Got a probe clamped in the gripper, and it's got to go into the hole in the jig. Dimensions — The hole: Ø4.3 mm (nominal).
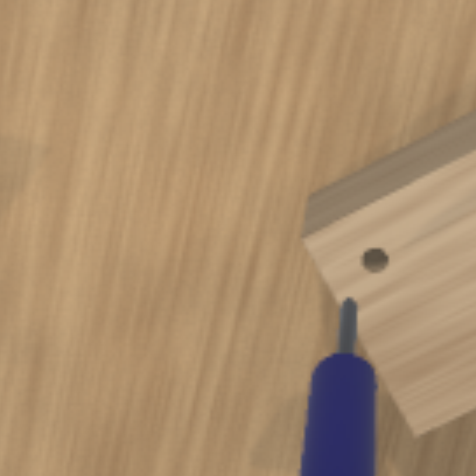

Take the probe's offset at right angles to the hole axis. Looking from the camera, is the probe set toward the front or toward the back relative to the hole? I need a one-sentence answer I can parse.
It is set toward the back.

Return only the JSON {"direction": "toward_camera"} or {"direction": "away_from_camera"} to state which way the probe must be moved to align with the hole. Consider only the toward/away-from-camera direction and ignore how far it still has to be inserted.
{"direction": "toward_camera"}

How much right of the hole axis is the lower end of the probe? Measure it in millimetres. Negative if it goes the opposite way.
-3.8

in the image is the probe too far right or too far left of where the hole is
too far left
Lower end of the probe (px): [349, 297]
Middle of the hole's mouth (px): [375, 260]
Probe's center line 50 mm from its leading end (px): [340, 432]
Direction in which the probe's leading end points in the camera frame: [0.00, -0.28, 0.96]
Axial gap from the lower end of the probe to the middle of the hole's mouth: 6.1 mm
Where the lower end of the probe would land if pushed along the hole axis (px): [350, 284]
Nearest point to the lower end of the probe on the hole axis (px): [374, 272]
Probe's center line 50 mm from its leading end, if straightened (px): [341, 432]
